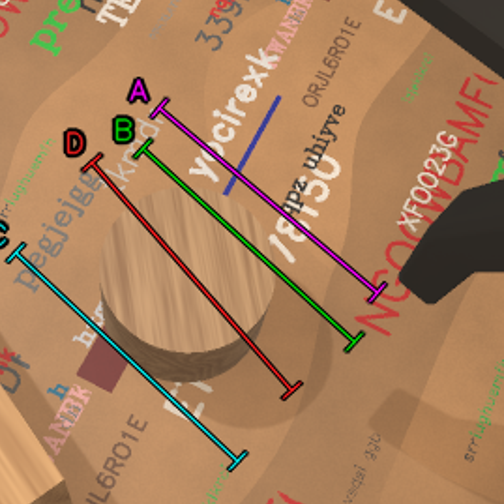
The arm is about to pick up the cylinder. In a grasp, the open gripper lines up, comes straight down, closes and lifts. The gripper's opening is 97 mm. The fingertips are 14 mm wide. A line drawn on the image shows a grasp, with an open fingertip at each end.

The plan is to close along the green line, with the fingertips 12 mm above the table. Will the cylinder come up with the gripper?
No
